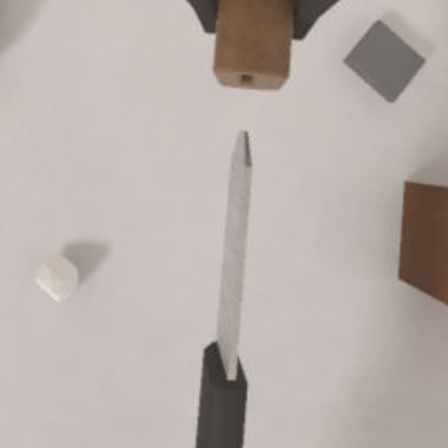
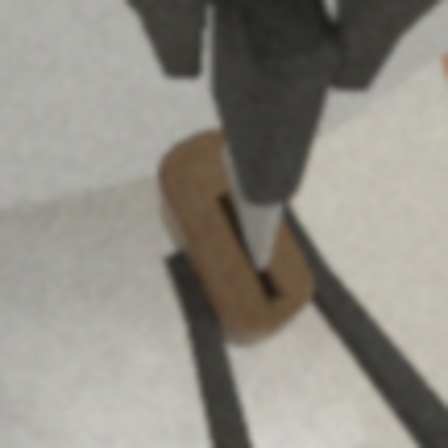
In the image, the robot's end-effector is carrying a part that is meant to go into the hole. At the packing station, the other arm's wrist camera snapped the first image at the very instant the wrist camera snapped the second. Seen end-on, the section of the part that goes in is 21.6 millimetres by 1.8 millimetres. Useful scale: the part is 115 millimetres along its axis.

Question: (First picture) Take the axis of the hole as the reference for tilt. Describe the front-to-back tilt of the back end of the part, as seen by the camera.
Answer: Leaning away from the camera
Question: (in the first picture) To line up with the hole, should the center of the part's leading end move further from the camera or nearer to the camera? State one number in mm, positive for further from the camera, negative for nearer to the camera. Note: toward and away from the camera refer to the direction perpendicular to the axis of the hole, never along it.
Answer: -3.1
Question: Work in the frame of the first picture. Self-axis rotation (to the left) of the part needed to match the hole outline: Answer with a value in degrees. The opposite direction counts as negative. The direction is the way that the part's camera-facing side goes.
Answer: 11
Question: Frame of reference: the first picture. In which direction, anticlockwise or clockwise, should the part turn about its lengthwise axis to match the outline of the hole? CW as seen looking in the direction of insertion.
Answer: anticlockwise
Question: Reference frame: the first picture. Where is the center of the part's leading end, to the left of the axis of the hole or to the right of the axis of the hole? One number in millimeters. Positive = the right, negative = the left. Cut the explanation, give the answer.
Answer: 0.1
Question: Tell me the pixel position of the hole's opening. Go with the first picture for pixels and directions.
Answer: (247, 80)
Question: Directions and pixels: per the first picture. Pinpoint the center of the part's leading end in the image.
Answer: (243, 130)
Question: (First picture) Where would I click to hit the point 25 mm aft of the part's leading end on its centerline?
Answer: (235, 228)
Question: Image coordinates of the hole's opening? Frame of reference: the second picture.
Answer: (247, 244)
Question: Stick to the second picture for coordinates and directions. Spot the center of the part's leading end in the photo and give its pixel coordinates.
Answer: (243, 219)
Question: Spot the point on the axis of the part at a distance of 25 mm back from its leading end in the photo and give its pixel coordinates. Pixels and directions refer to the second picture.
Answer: (247, 187)
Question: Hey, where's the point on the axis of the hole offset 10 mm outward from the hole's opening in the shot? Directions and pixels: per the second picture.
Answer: (250, 236)
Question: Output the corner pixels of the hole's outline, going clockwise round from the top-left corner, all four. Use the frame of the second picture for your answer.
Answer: (214, 195), (227, 189), (280, 294), (267, 300)
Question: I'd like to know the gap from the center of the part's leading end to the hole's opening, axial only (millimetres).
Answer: 12.8
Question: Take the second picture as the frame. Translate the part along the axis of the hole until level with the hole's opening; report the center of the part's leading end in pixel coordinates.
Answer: (240, 230)
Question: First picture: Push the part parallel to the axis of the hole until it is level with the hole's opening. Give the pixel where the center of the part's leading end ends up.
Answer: (247, 81)
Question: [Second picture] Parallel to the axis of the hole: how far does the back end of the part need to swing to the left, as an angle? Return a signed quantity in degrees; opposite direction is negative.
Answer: -1
